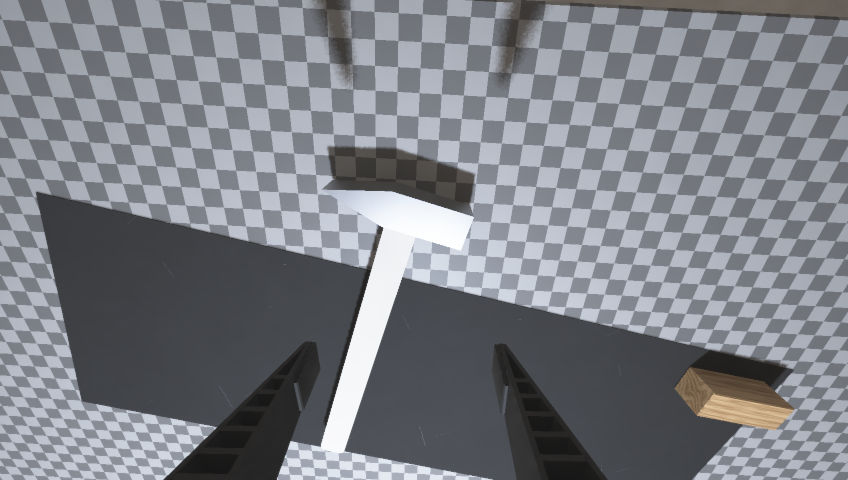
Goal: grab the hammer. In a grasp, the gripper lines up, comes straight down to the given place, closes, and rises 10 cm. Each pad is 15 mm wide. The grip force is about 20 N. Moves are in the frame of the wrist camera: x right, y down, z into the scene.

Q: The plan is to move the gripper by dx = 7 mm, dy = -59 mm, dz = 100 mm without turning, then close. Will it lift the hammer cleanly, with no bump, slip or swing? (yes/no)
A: yes

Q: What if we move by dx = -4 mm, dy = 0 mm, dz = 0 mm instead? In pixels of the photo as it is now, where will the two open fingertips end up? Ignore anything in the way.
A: (309, 355) and (483, 357)

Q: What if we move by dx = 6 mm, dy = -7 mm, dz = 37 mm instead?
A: (350, 318) and (489, 320)

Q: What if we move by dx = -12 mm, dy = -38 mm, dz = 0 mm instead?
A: (290, 268) and (464, 269)

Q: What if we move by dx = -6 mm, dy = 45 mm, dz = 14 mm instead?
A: (316, 440) and (474, 443)
